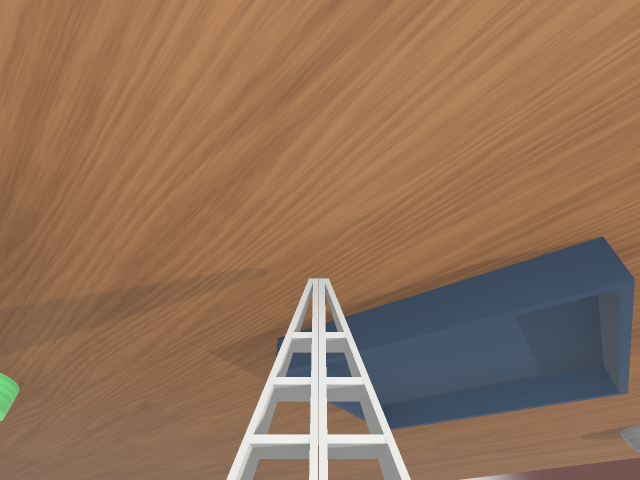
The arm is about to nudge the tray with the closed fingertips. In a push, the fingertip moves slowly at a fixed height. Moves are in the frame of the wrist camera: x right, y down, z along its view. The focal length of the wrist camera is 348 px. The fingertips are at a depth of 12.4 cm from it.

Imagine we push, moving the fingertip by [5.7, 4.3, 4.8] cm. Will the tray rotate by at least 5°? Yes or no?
No

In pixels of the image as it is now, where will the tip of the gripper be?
[435, 357]

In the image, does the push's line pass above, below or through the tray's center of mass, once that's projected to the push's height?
Through it

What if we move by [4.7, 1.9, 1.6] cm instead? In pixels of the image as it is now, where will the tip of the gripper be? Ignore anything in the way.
[435, 324]

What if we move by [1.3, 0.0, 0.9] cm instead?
[354, 279]
